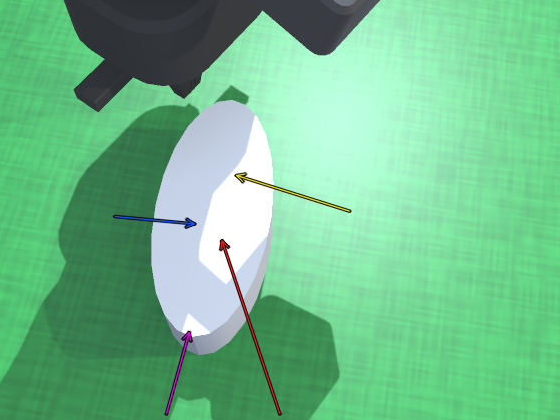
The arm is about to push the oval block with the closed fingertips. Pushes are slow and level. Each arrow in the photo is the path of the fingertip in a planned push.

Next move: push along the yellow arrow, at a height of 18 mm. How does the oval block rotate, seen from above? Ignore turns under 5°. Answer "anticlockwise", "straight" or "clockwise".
anticlockwise
